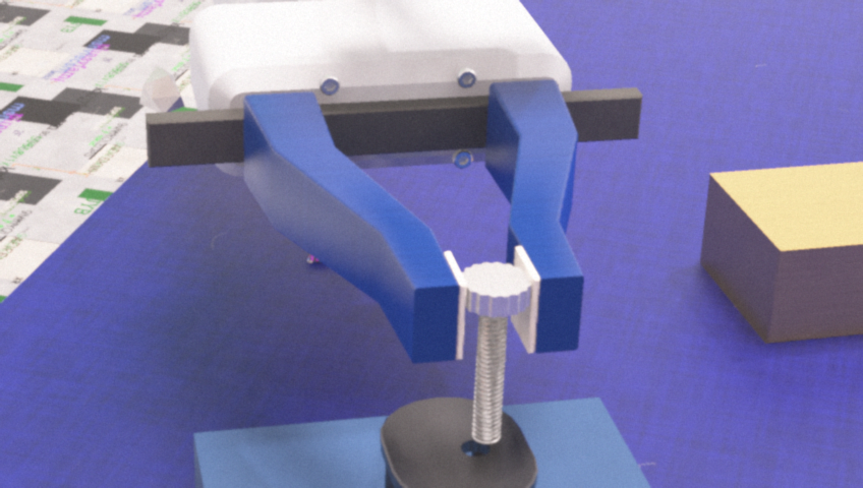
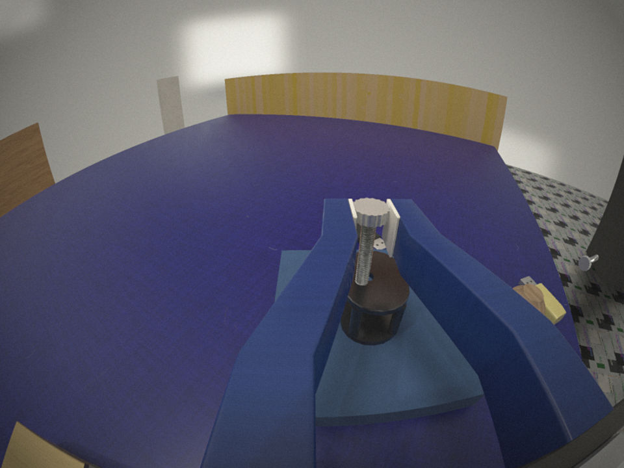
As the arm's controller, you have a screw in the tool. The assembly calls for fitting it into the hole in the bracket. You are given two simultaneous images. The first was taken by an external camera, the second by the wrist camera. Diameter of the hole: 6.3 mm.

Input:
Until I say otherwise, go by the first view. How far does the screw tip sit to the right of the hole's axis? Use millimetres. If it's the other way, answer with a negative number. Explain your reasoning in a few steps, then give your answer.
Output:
Tip at [486, 436], hole at [475, 448]
Gap along the axis ≈ 0.2 mm
Pushed straight in, it lands at [486, 437]
Its miss has a component of 9.8 px to the right
Scale that way ≈ 4.83 px/mm
Offset = 9.8 / 4.83 = 2.0 mm
=> 2.0
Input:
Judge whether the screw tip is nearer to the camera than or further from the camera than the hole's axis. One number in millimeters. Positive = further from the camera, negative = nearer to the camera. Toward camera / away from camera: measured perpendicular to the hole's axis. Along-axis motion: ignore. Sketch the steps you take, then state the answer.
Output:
The first view: tip at [486, 436], hole at [475, 448]
The second view: tip at [361, 281], hole at [367, 276]
Let g be the gap along the axis, d the offset away from the first view's camera, and s the offset to the right in the first view
s ≈ 2.0 mm
In the first view it looks 2.4 mm out along the axis: 0.84 g + 0.54 d = 2.4
In the second view it looks -2.6 mm out along the axis: 0.74 g - 0.67 d + 0.01 s = -2.6
Solving: g = 0.2 mm, d = 4.1 mm
=> 4.1
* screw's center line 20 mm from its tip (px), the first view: [491, 354]
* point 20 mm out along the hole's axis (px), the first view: [480, 364]
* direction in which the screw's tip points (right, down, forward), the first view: [-0.04, 0.89, 0.46]
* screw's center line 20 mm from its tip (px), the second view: [366, 244]
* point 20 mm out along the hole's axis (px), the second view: [372, 240]
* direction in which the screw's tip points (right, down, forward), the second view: [0.01, 0.84, 0.54]
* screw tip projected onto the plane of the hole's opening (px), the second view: [361, 281]
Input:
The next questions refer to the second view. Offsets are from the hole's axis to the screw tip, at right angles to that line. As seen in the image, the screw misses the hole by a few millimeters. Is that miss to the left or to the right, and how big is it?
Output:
To the left, 2.1 mm
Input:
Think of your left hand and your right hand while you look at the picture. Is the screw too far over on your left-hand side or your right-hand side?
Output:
It's too far over on the left-hand side.
